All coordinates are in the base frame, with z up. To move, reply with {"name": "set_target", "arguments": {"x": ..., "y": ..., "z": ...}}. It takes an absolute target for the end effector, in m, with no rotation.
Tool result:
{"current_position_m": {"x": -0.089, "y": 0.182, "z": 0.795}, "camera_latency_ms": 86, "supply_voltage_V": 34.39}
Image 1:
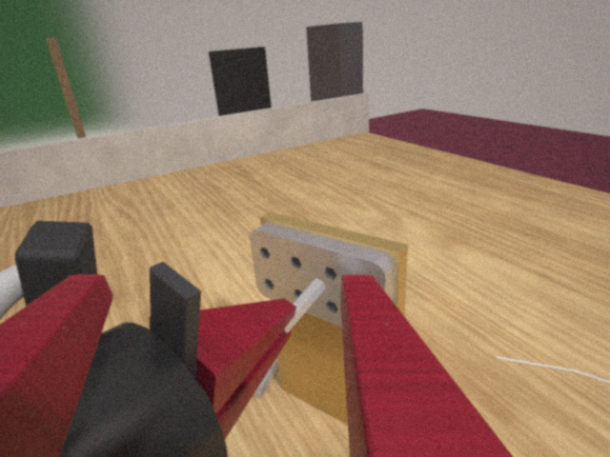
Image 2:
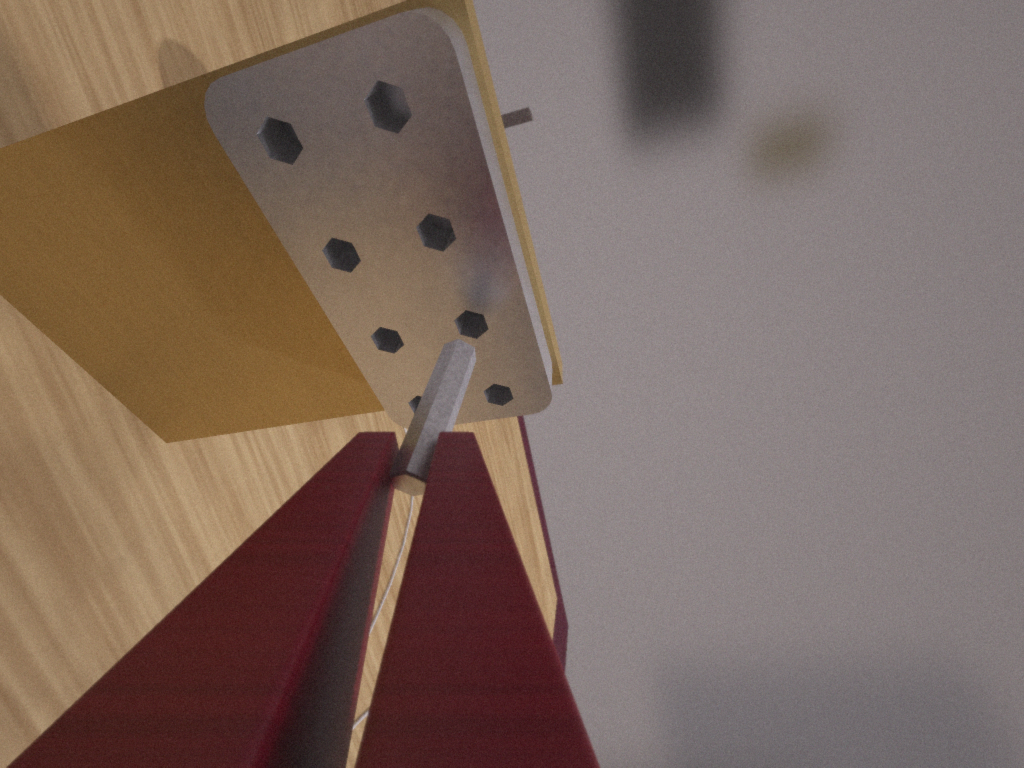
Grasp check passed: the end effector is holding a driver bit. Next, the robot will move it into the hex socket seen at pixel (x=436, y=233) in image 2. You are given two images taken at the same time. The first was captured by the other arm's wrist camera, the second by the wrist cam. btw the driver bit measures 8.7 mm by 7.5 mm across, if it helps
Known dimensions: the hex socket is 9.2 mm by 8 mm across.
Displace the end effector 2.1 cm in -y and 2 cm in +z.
{"name": "set_target", "arguments": {"x": -0.089, "y": 0.161, "z": 0.815}}
